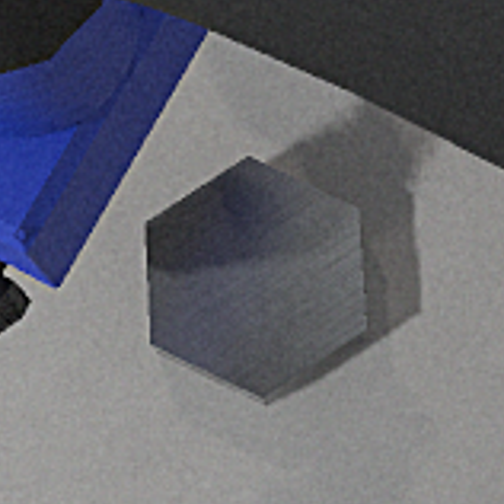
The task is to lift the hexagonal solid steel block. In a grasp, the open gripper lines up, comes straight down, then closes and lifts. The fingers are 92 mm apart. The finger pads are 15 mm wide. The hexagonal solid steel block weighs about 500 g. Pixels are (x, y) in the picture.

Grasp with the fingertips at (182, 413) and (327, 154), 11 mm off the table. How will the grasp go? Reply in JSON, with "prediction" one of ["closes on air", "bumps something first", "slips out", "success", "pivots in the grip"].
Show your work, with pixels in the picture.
Way in: clear.
The fingers overlap it by 6 mm from their tips.
Width at the pads: 65 mm
Once gripped, the pads press on it head-on.
Weight: about 500 g
Center of mass: (257, 281), 0 mm horizontally from the middle of where it's gripped
The pads can hold that.
Answer: {"prediction": "success"}
